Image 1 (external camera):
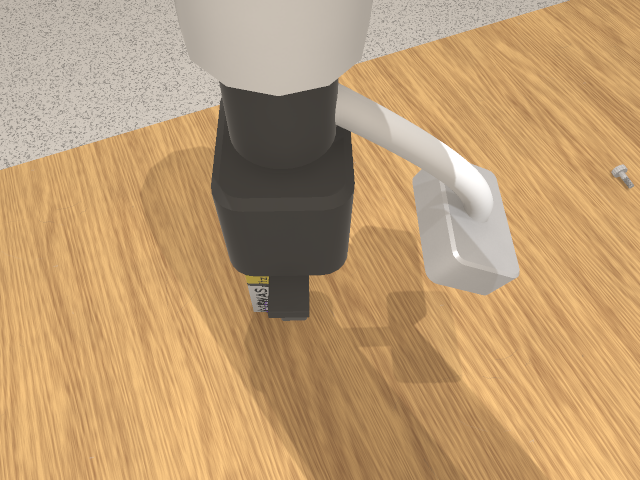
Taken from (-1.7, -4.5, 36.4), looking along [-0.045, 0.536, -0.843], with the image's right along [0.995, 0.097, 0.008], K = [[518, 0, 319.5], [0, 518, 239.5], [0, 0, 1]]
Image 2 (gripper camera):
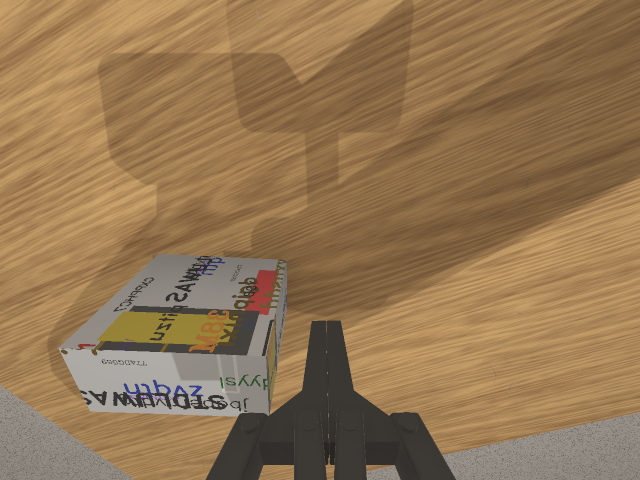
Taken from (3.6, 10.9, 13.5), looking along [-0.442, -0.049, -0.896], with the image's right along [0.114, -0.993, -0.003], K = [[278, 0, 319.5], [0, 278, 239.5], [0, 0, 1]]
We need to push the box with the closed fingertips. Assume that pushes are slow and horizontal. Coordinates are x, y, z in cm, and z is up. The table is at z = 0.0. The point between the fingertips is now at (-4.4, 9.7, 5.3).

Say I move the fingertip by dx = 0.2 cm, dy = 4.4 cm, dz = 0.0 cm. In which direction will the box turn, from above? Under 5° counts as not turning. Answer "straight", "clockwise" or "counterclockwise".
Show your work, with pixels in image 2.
The push goes from (326, 331) to (214, 317).
In image 2, it goes mostly left.
The center of mass is at (205, 322). Projected to the push's height, it's at (187, 357).
The push's line passes above the center of mass.
Pushing left, above the center of mass, turns it counterclockwise.
Answer: counterclockwise

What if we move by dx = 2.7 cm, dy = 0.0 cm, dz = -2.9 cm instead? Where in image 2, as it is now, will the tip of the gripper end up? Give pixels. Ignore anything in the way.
(332, 237)
